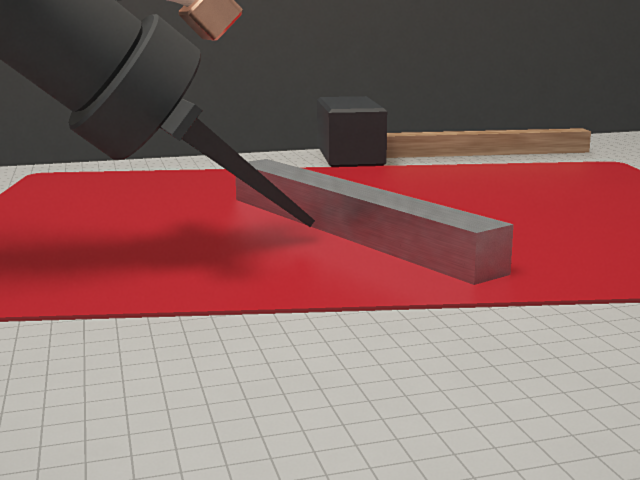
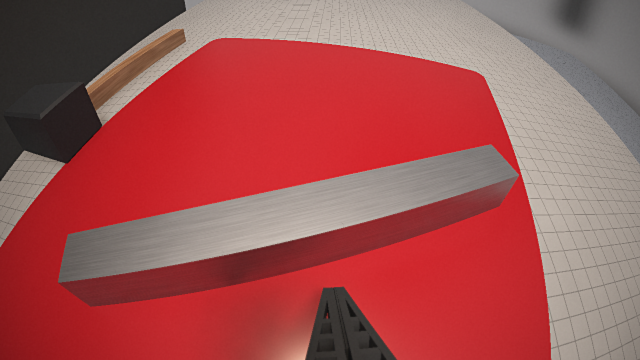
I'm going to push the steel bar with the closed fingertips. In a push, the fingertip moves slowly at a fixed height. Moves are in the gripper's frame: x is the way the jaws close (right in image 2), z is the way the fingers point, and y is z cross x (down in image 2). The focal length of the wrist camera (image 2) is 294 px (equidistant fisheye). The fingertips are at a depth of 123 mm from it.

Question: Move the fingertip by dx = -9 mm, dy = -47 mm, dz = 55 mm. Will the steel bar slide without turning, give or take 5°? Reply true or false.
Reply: false

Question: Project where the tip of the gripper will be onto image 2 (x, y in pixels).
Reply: (308, 175)

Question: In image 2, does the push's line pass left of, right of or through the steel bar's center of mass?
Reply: Right of it
